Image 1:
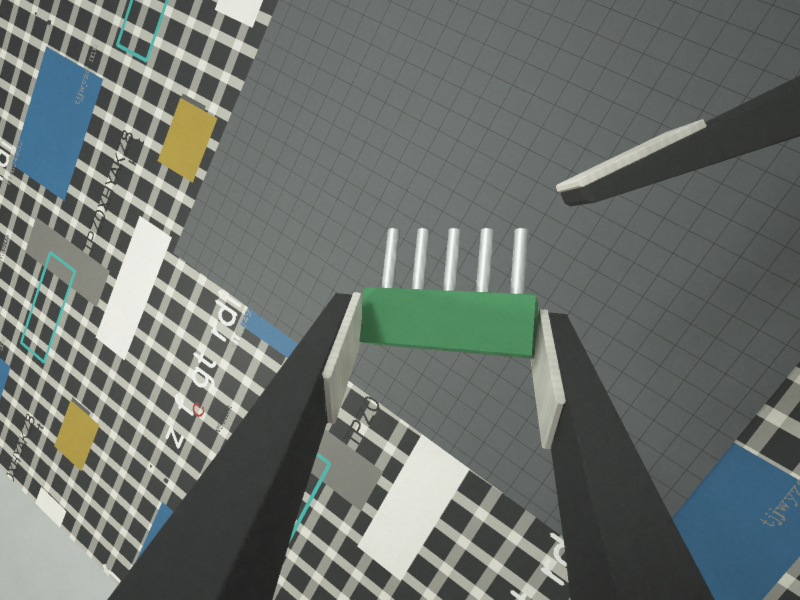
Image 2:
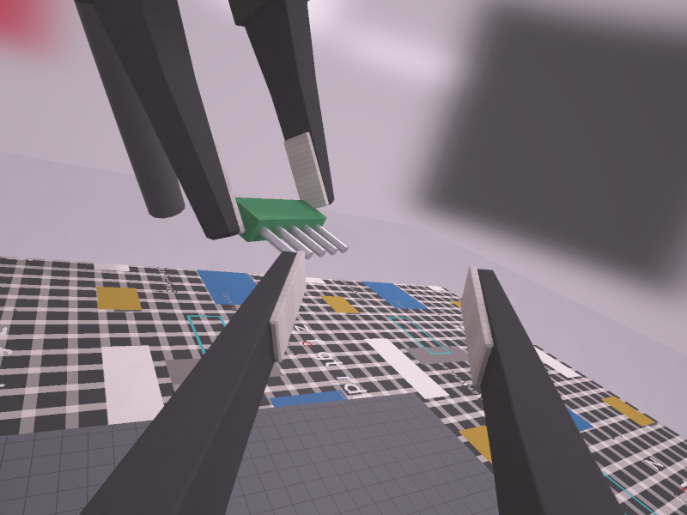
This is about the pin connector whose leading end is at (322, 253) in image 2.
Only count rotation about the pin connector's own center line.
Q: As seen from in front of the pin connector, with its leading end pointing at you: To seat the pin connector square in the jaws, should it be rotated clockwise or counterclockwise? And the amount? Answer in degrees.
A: counterclockwise, 15°
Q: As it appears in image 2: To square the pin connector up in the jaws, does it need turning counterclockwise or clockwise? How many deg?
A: counterclockwise, 15°
